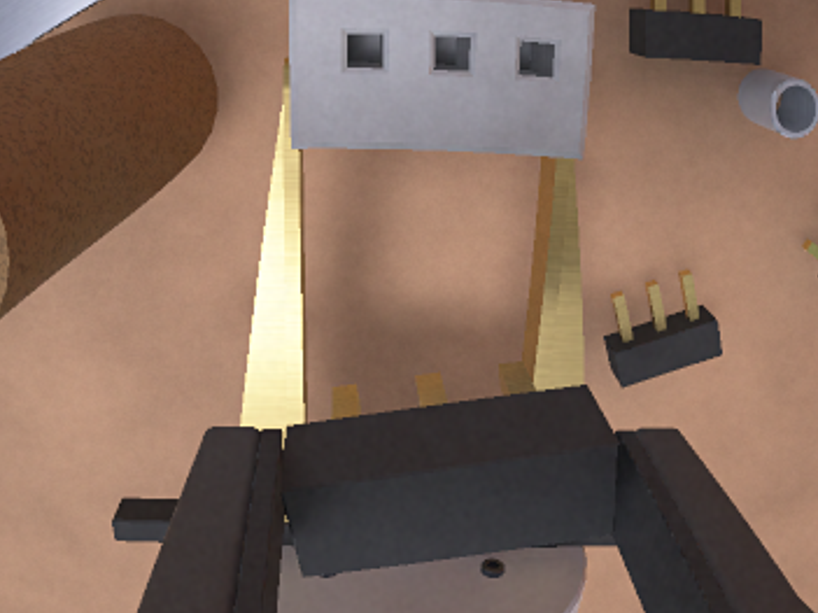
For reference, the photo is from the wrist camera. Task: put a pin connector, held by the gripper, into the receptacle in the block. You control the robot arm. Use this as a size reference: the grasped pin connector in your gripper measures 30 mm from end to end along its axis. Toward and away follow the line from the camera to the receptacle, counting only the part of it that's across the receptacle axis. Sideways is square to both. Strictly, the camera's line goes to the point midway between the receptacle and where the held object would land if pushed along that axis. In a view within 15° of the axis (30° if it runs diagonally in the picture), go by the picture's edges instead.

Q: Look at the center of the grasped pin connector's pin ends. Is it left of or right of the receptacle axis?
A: left
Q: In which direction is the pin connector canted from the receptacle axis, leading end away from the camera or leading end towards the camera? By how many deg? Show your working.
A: If it were straight, the pin connector would be seen about 28° from end-on
It's seen about 29° from end-on
Its tail end leans 29 - 28 = 1° away from the camera, so its leading end points towards the camera
Answer: 1° towards
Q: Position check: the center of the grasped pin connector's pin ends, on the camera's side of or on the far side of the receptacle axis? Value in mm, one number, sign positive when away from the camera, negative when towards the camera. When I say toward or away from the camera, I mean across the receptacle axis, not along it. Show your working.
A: Leading end at (429, 384), receptacle at (452, 53)
Gap along the axis ≈ 11.8 mm
Pushed straight in, it lands at (422, 350)
Its miss has a component of 267.9 px away from the camera
Scale that way ≈ 6.6 px/mm
Offset = 267.9 / 6.6 = 40.6 mm
Answer: +40.6
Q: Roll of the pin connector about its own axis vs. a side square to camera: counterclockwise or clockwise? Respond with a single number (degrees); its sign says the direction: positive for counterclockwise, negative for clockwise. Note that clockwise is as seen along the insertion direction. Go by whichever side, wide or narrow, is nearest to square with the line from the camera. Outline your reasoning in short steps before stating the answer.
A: Across its leading end, its midline runs from (334, 398) to (523, 372)
Square to the camera, that would run from (335, 405) to (522, 365)
So it's rolled about 5° clockwise
Answer: -5
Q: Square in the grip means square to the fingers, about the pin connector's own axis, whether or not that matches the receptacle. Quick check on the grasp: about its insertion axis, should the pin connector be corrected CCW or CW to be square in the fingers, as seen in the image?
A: CW
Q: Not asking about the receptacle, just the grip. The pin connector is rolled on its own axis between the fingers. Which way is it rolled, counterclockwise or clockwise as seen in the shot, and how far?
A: Counterclockwise, 9°
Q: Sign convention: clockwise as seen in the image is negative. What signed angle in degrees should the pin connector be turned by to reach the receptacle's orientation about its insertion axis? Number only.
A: -9
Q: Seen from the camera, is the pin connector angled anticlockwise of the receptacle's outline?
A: Yes
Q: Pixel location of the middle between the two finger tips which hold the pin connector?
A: (450, 467)
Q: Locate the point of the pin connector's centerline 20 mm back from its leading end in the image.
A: (445, 463)
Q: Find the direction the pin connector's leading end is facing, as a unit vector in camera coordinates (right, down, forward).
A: [0.00, -0.55, 0.84]
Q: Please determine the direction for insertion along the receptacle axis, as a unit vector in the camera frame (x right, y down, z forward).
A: [0.02, -0.53, 0.85]
